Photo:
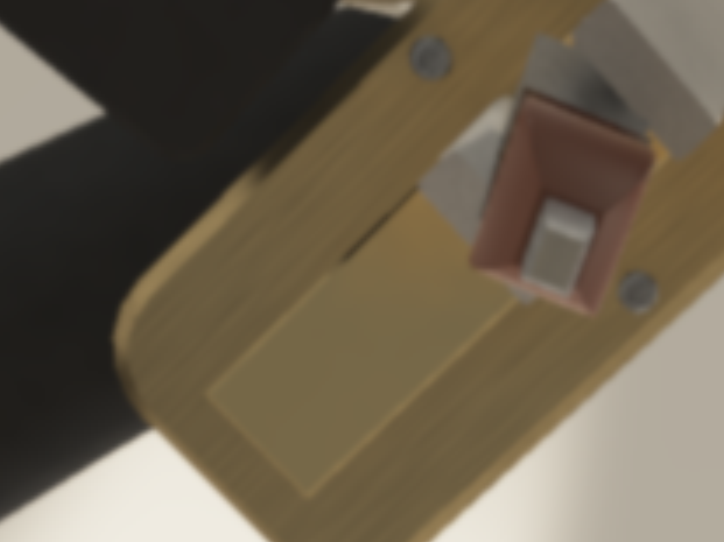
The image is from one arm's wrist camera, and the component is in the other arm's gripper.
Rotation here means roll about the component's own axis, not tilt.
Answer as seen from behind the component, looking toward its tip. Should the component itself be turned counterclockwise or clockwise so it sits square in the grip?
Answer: counterclockwise
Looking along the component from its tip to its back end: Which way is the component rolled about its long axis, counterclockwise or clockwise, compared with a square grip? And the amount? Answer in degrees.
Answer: 26° counterclockwise
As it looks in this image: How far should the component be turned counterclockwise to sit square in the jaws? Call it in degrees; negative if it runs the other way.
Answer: -26
